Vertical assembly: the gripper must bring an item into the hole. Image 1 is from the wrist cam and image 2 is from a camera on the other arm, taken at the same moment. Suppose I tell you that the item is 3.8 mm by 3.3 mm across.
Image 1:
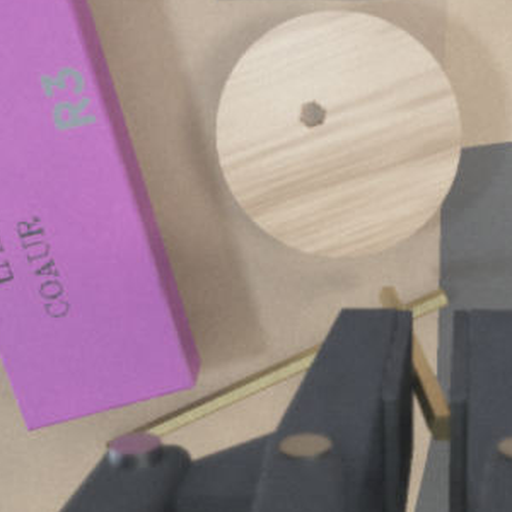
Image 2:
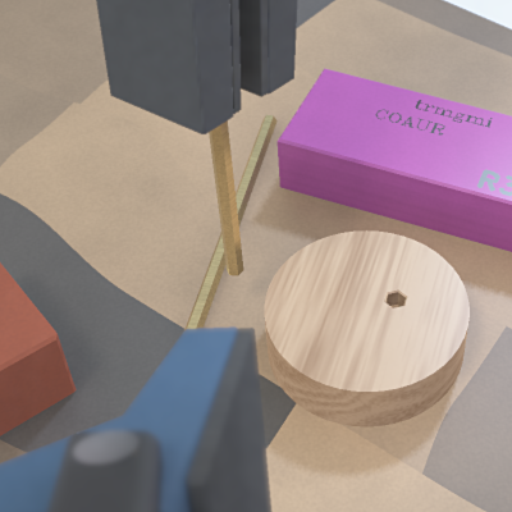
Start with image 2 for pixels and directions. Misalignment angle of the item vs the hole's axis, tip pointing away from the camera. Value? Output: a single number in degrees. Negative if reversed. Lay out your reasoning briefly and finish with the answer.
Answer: If it were straight, the item would be seen about 41° from end-on
It's seen about 41° from end-on
Its tail end leans 41 - 41 = 0°
Answer: 0
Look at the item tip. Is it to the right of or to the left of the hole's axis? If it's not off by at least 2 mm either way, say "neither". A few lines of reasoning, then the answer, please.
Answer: Tip at (235, 270), hole at (395, 299)
Gap along the axis ≈ 0.2 mm
Pushed straight in, it lands at (235, 271)
Its miss has a component of 159.5 px to the left
Scale that way ≈ 4.67 px/mm
Offset = 159.5 / 4.67 = 34.2 mm
Answer: Left
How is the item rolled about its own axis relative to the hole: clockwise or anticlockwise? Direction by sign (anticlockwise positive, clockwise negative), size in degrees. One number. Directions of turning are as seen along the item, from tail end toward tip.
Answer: -19
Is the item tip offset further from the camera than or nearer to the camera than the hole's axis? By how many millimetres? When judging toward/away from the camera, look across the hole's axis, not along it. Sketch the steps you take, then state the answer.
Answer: Tip at (235, 270), hole at (395, 299)
Gap along the axis ≈ 0.2 mm
Pushed straight in, it lands at (235, 271)
Its miss has a component of 34.0 px further from the camera
Scale that way ≈ 3.57 px/mm
Offset = 34.0 / 3.57 = 9.5 mm
Answer: 9.5 mm further
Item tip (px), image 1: (388, 295)
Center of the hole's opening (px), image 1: (312, 114)
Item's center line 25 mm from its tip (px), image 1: (402, 329)
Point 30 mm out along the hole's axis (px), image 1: (317, 126)
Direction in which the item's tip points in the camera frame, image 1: [-0.17, -0.24, 0.96]
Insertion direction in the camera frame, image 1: [-0.17, -0.24, 0.96]
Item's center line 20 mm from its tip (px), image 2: (227, 206)
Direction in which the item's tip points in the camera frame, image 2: [-0.06, 0.68, 0.73]
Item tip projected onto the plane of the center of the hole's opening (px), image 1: (387, 294)
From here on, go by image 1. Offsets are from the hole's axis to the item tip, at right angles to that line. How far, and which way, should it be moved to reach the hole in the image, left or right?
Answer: 12.7 mm left
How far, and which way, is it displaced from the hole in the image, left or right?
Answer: 12.7 mm right
